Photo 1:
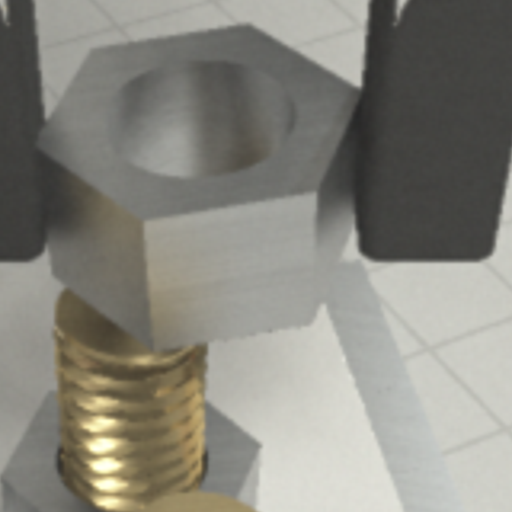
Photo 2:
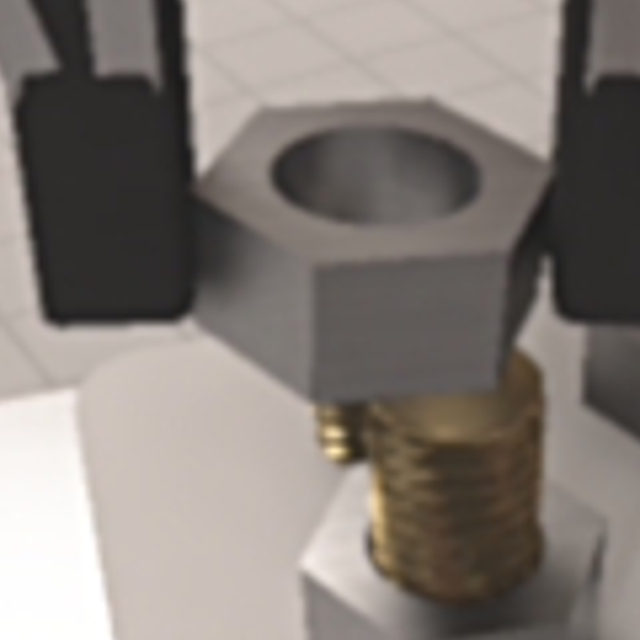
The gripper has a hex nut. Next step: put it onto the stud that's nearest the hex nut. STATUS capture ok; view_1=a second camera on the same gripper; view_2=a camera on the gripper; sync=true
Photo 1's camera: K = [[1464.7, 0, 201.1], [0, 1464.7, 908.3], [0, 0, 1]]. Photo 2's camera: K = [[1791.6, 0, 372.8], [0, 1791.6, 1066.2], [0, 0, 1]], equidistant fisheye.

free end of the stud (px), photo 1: (130, 308)
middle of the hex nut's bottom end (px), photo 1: (204, 253)
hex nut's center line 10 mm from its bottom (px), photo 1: (199, 119)
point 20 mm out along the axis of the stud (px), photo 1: (127, 35)
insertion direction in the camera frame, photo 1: [-0.03, 0.51, 0.86]
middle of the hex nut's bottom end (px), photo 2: (369, 311)
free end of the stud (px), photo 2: (456, 377)
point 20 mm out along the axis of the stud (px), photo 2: (456, 111)
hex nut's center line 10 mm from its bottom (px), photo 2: (376, 176)
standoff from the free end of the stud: 5 mm
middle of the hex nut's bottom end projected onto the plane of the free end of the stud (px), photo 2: (372, 374)
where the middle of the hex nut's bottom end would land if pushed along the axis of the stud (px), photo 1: (202, 315)

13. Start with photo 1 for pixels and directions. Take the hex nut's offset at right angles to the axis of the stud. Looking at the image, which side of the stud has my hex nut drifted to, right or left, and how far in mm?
Right, 5 mm

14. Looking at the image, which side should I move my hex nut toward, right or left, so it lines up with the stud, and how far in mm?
Left, 5 mm

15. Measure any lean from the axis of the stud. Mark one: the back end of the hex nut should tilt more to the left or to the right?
right

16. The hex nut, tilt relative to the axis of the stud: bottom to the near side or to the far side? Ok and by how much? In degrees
1° to the far side

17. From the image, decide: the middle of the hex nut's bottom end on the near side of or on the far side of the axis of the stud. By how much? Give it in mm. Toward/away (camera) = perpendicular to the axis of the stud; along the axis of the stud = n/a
1 mm to the near side

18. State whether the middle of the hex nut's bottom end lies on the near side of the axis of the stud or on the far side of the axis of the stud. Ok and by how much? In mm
1 mm to the near side
